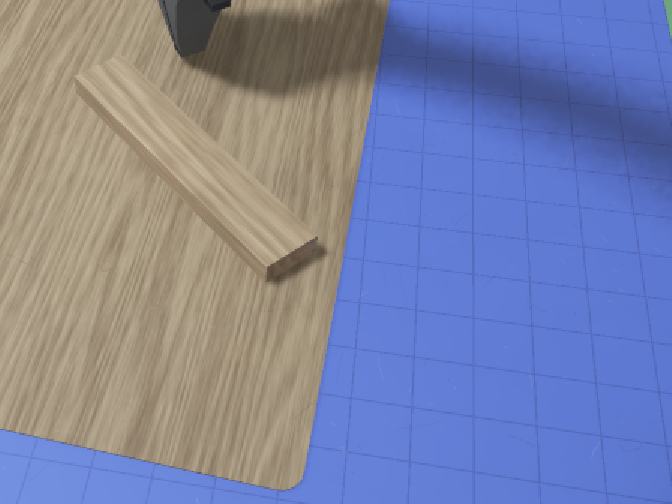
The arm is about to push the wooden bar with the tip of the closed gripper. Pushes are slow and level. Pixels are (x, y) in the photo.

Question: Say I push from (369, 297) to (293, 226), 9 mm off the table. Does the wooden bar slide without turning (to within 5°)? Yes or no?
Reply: Yes
